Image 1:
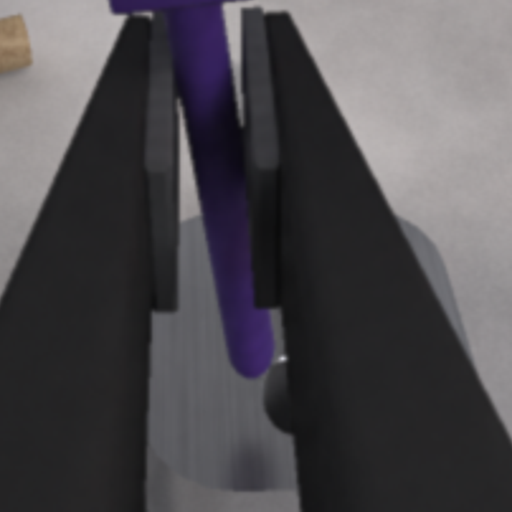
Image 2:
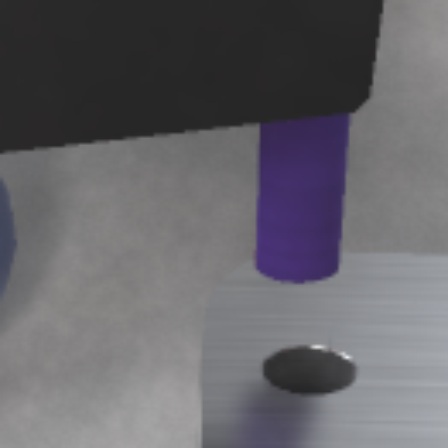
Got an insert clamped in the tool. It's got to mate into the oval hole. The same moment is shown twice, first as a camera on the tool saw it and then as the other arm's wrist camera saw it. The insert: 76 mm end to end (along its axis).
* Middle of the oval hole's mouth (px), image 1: (290, 394)
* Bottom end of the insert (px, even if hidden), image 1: (251, 346)
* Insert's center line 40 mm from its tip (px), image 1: (205, 81)
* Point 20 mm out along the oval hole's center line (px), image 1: (292, 278)
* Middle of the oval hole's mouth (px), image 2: (309, 370)
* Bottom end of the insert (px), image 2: (297, 269)
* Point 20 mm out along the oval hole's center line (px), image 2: (324, 250)
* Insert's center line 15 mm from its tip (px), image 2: (302, 163)
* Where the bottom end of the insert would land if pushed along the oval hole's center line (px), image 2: (289, 336)
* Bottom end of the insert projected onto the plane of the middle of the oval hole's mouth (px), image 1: (251, 411)

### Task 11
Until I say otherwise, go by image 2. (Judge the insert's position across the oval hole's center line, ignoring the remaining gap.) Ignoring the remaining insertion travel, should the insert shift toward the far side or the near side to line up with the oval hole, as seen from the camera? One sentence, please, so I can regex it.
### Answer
It should shift toward the near side.

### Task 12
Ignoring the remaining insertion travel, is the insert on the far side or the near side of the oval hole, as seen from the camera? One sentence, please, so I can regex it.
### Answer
It is on the far side.

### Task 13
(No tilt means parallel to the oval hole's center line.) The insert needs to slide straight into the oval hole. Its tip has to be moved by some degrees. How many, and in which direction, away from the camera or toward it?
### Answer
6 degrees, away from the camera.

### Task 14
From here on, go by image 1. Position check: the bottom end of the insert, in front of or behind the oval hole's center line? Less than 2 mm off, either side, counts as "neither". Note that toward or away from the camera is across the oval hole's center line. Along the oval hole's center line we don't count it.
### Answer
In front

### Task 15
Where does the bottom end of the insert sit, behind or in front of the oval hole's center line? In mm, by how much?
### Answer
In front, 2.6 mm

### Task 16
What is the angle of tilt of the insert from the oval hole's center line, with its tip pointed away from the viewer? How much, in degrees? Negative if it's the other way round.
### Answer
+2
